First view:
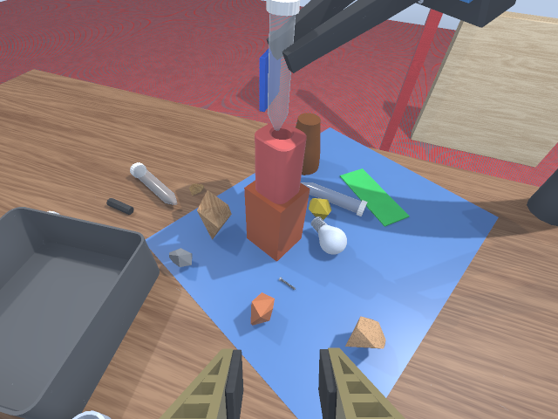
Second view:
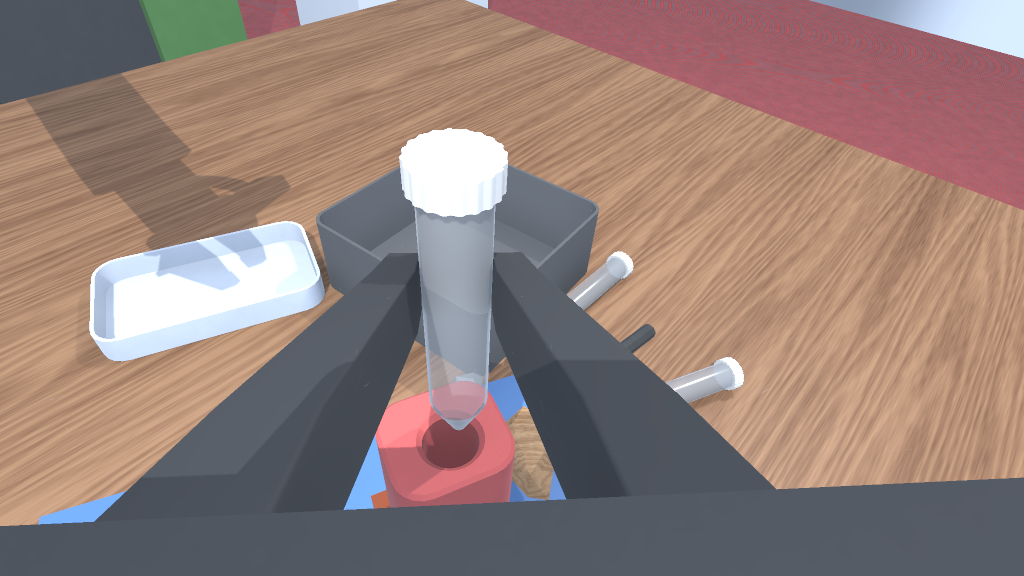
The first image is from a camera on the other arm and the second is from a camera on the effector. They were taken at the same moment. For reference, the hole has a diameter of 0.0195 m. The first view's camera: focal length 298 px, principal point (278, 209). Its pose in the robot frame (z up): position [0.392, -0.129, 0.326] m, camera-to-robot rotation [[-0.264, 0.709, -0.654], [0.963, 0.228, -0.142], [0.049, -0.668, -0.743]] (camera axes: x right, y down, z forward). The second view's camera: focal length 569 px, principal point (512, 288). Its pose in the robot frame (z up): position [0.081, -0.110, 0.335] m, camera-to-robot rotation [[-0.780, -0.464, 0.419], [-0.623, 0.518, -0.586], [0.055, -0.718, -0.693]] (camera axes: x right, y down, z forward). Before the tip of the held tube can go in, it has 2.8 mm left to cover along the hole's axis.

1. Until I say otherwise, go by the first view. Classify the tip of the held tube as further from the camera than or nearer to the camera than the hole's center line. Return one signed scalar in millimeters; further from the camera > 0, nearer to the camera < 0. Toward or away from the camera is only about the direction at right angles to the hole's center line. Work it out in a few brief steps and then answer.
The first view: tip at (276, 129), hole at (281, 132)
The second view: tip at (459, 424), hole at (450, 438)
Let g be the gap along the axis, d the offset away from the first view's camera, and s the offset to the right in the first view
s ≈ -4.7 mm
In the first view it looks 2.6 mm out along the axis: 0.83 g + 0.55 d + 0.01 s = 2.6
In the second view it looks 3.0 mm across the axis (right is positive): 0.85 d - 0.52 s = 3.0
Solving: g = 2.8 mm, d = 0.7 mm
So: 0.7
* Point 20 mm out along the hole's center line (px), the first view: (282, 113)
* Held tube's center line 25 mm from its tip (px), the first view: (278, 104)
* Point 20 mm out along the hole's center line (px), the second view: (449, 404)
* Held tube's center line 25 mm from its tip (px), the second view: (458, 379)
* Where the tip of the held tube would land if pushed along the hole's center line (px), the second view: (459, 428)
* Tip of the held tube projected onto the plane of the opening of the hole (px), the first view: (276, 131)
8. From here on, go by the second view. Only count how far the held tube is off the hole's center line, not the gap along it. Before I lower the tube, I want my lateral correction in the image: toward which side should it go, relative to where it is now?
The left.
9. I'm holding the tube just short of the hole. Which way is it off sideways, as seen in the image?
Right.
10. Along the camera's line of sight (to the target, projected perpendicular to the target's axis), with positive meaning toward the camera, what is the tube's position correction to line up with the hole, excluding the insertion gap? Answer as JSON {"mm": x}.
{"mm": 3.8}
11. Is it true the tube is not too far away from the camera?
No
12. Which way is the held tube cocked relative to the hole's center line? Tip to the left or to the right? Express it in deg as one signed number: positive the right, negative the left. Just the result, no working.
0
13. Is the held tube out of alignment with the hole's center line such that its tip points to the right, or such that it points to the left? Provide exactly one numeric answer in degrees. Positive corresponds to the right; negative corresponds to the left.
0
